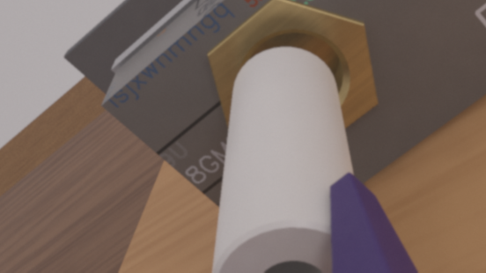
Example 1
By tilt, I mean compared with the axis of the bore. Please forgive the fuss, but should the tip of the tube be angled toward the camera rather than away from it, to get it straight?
Yes
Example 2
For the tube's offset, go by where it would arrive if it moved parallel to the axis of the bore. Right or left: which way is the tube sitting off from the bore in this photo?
left
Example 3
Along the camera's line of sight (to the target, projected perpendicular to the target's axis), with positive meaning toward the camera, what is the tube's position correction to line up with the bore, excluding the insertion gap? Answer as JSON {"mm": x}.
{"mm": -2}
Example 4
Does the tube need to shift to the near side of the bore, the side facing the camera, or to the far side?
far
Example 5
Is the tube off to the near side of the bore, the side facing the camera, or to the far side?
near
